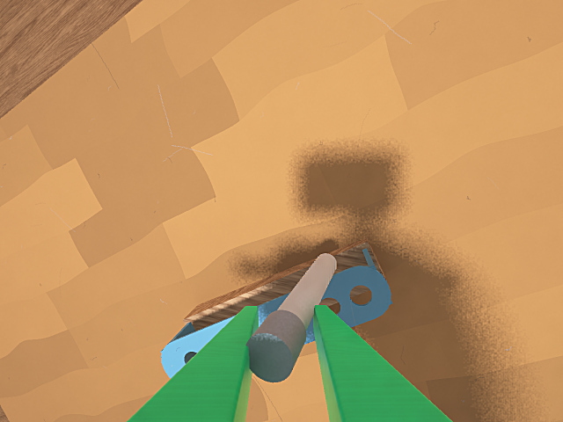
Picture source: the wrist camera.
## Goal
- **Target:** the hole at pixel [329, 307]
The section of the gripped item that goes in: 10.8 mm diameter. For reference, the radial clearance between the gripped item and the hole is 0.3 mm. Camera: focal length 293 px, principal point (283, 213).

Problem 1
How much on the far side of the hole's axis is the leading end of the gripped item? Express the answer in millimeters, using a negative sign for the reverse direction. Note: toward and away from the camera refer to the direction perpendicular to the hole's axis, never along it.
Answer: -26.0
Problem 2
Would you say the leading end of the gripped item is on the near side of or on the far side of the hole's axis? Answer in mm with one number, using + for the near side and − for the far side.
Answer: +26.0
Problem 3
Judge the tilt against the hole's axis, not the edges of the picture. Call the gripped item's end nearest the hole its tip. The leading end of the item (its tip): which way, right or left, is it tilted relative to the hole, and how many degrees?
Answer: Right, 9°
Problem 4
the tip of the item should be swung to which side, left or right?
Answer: left
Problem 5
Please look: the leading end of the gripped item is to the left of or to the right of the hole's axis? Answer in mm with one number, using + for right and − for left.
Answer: -2.1
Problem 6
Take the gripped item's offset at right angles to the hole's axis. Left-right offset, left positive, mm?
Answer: 2.1 mm
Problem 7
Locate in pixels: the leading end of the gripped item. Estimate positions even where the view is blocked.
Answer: (326, 263)
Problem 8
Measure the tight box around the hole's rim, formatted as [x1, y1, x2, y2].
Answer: [319, 297, 340, 317]
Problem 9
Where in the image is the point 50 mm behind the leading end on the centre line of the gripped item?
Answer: (301, 304)
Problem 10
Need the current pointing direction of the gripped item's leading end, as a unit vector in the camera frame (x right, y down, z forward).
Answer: [0.32, -0.13, 0.94]
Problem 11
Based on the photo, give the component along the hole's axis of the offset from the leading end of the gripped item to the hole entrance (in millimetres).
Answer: 4.7 mm
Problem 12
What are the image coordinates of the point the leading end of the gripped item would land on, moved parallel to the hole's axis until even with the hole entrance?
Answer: (326, 260)
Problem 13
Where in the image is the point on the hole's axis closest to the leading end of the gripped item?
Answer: (329, 311)
